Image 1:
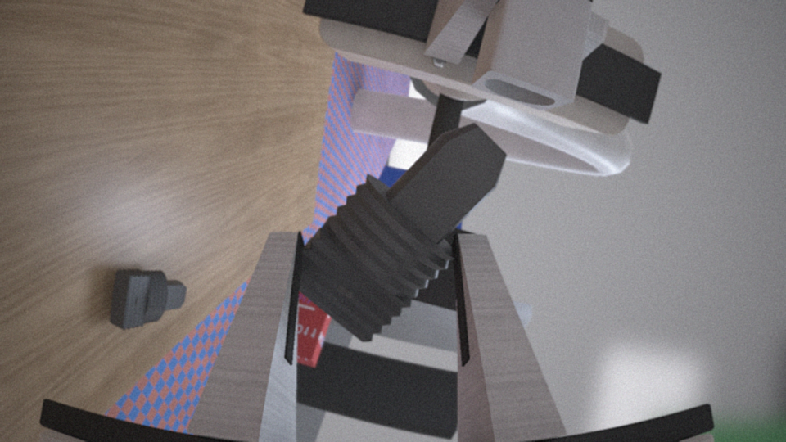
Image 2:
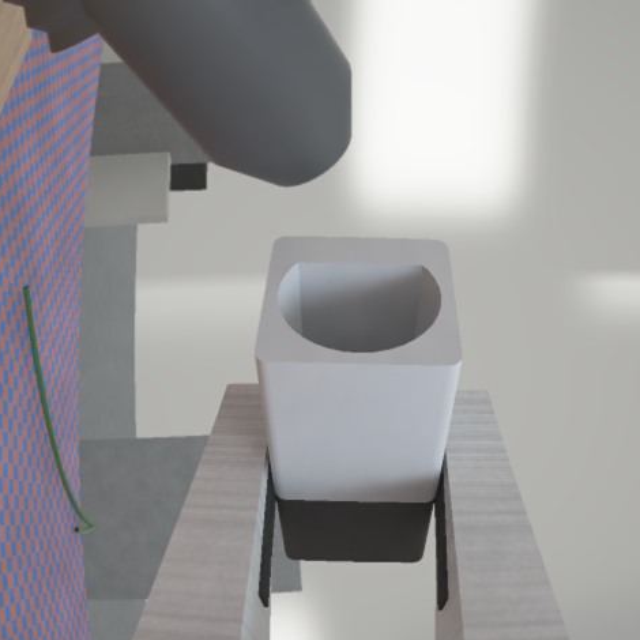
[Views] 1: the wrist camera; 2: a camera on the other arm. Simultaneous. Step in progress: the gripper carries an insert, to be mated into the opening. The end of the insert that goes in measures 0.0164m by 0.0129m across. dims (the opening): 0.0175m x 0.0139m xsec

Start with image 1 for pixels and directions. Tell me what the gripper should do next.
Swing the insert's rear end 29° to the right and 3° toward the viewer, pivoting on its tip. Move the insert 3.6 mm to the right and 7.9 mm away from the viewer. Then guide it straight in.
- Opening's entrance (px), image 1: (519, 92)
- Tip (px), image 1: (490, 138)
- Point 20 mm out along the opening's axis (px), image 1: (497, 174)
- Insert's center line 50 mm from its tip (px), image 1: (339, 291)
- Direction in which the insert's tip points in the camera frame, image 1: [0.67, -0.69, -0.26]
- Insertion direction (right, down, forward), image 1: [0.26, -0.96, -0.14]
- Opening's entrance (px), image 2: (359, 293)
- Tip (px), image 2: (308, 150)
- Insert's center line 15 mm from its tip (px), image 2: (227, 40)
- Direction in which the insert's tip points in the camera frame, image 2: [0.44, 0.48, 0.76]
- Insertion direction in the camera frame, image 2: [-0.03, 0.68, 0.73]
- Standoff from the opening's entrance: 13.5 mm
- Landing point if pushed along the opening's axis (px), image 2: (312, 254)
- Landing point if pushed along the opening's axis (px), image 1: (505, 80)
